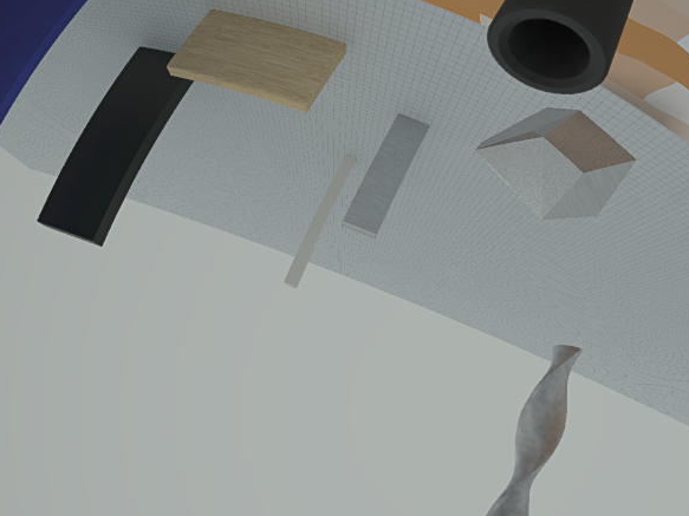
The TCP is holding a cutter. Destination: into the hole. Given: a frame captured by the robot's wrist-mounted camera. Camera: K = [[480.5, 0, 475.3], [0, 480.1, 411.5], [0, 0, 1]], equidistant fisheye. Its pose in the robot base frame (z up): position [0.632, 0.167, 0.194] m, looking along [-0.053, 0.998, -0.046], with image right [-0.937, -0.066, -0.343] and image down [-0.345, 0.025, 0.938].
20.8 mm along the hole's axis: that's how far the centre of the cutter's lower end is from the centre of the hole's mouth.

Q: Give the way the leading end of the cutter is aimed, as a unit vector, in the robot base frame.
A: [0.01, 0.02, -1.00]
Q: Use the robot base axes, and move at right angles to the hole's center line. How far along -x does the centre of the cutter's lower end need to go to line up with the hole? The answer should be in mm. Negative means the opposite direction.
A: -18
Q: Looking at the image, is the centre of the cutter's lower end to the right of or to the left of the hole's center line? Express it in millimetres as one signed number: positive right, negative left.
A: +14
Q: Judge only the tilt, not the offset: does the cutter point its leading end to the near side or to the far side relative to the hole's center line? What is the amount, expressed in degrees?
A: 1 degree to the far side
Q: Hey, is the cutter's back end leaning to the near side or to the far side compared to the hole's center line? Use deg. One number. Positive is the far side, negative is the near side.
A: -1
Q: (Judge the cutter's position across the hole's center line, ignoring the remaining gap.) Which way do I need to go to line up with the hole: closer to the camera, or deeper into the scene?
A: Closer to the camera.
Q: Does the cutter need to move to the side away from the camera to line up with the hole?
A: No
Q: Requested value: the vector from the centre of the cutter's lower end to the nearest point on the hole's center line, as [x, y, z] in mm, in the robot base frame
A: [17.6, -34.6, 0.0]
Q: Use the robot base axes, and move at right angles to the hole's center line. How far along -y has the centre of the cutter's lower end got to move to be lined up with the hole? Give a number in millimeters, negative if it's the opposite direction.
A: +35
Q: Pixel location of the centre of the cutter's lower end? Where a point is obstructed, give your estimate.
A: (566, 349)
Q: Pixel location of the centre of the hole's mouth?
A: (546, 54)
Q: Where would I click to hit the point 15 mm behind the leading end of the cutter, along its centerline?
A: (536, 440)
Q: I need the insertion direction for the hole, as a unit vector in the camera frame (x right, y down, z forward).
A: [0.34, -0.94, 0.05]
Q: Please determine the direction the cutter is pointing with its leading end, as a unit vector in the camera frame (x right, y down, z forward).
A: [0.33, -0.94, 0.06]
